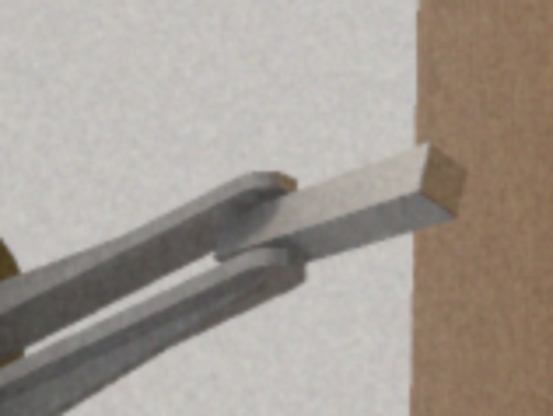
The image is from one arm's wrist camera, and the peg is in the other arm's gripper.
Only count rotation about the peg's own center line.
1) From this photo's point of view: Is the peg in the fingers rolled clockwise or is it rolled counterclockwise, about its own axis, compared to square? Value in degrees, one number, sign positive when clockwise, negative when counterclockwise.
16.7
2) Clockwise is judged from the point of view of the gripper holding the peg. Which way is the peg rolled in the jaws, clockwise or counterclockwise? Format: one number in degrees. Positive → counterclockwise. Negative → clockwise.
16.7
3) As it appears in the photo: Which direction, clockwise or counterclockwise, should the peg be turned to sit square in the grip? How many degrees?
16.7° counterclockwise
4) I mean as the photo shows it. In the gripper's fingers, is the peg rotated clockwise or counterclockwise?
Clockwise
